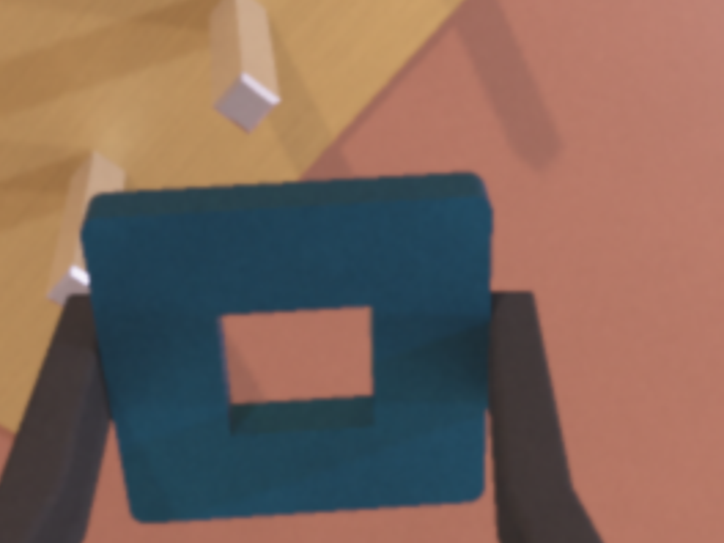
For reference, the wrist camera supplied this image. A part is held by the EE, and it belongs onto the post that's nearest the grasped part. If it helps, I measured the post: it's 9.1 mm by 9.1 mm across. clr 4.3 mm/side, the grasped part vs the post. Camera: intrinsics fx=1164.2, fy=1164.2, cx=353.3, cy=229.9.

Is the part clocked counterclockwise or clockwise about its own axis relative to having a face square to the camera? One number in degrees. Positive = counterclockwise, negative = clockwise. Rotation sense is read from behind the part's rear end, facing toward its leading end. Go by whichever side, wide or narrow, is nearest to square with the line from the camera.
2.3
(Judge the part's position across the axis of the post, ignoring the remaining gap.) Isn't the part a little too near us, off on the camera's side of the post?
Yes
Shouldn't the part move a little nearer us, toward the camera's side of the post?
No
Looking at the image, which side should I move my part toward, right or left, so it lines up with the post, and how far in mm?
Left, 3.9 mm
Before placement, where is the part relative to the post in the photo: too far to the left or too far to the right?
It's too far to the right.
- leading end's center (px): (297, 342)
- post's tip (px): (245, 105)
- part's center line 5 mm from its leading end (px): (298, 367)
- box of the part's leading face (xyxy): [84, 168, 485, 491]
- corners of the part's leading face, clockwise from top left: (84, 191), (485, 168), (477, 469), (136, 491)
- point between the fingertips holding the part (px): (301, 324)
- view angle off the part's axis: 36.2°
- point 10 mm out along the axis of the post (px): (247, 126)
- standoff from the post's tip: 86.0 mm
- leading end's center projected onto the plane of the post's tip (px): (264, 84)
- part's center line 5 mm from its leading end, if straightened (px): (300, 365)
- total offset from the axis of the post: 5.4 mm
